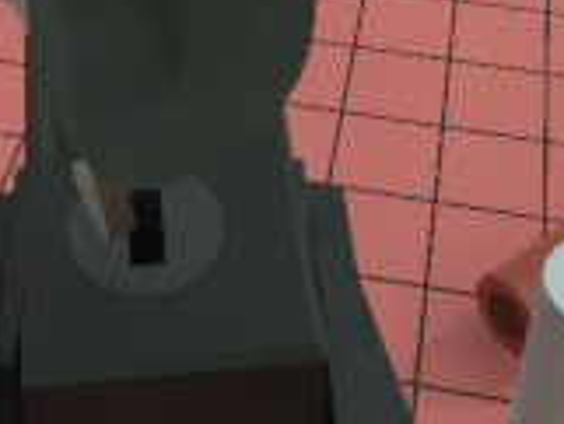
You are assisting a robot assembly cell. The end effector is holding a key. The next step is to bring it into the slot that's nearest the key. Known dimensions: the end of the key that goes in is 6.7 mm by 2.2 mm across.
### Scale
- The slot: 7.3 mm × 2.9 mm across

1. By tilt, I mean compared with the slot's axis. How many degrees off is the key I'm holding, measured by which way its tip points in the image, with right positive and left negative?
7°
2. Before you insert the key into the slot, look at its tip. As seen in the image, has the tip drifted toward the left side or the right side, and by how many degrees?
The right side, 7 degrees
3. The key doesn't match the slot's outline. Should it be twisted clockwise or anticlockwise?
clockwise
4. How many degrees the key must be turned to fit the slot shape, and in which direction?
25° clockwise
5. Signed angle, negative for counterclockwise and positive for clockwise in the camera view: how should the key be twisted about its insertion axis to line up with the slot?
25°
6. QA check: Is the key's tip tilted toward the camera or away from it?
The tip is tilted 9° away from the camera.
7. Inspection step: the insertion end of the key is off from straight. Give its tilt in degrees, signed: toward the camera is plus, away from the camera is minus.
-9°
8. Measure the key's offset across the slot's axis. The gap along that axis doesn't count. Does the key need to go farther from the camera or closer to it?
Farther from the camera, by 2.1 mm.
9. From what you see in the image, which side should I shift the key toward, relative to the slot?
The right
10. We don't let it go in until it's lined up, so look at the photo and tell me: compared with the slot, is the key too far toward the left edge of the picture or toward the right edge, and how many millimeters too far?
Toward the left edge, 2.9 mm
